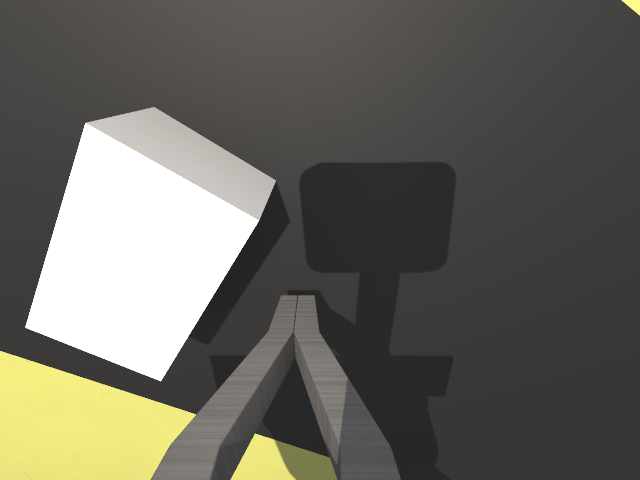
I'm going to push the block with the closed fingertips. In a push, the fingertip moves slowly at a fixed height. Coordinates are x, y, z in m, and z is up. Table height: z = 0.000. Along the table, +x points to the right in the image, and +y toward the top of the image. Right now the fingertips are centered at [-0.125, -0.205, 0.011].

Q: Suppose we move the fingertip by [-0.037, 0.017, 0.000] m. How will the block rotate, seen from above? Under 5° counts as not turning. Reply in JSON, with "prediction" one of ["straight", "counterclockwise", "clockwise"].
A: {"prediction": "clockwise"}
